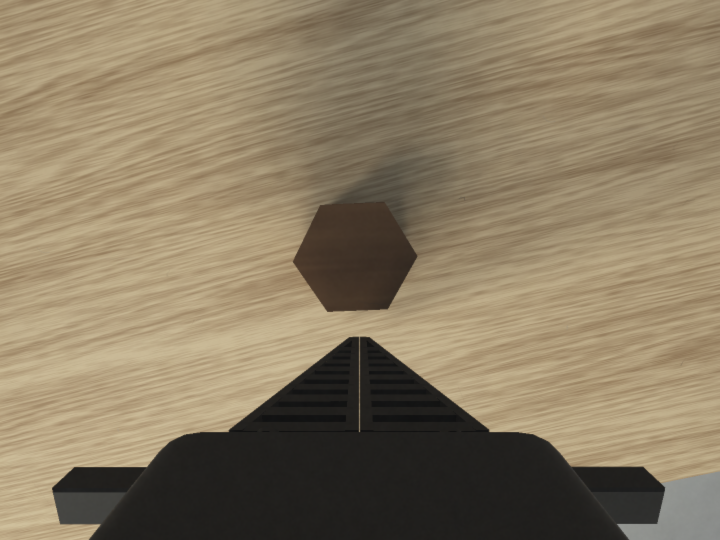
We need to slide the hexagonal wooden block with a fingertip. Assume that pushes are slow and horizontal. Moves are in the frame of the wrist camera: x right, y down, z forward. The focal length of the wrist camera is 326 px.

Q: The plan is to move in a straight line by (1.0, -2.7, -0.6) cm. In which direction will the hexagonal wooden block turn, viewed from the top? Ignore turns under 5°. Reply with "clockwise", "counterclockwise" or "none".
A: counterclockwise

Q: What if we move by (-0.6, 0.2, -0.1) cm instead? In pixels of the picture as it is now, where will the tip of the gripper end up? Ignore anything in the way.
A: (345, 352)

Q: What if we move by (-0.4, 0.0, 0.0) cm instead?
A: (350, 345)
